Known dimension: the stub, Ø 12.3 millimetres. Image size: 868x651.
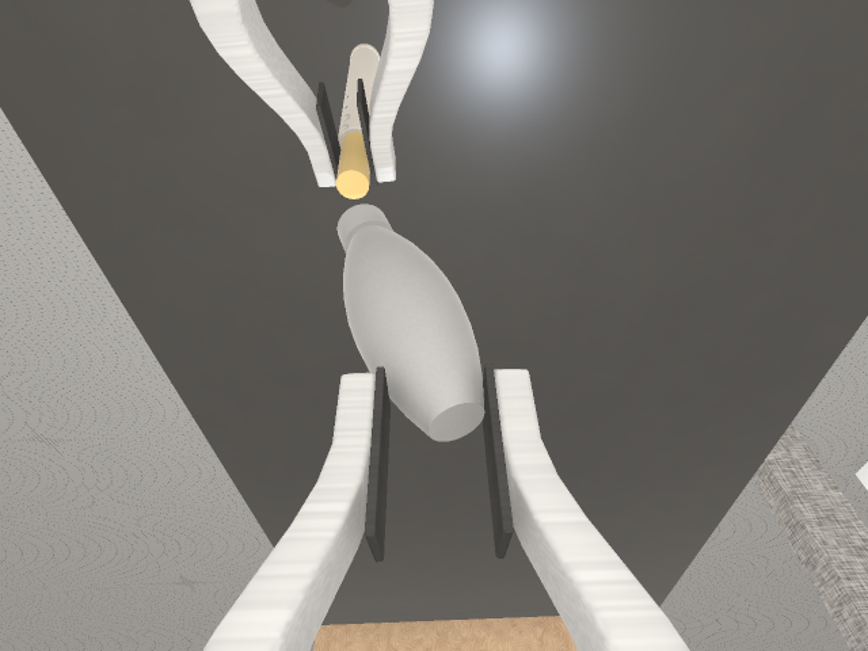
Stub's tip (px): (352, 185)
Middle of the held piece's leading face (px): (362, 226)
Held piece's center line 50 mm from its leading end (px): (408, 322)
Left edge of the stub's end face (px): (336, 182)
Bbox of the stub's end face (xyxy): [336, 170, 369, 199]
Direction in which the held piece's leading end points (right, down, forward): [-0.35, -0.65, 0.67]
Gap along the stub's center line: 27.6 mm
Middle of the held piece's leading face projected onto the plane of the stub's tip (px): (365, 181)
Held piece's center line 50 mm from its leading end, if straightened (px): (354, 339)
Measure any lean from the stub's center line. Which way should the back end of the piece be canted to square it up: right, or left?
It should be canted left.
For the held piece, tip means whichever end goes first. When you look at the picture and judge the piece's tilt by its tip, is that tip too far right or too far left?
The tip is too far left.
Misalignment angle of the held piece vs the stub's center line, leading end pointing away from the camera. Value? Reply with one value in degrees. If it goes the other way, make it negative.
7
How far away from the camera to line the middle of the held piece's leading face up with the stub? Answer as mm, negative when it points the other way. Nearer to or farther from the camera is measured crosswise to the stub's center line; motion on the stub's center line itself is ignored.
2.1
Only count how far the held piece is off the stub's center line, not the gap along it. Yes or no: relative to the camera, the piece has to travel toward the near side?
No
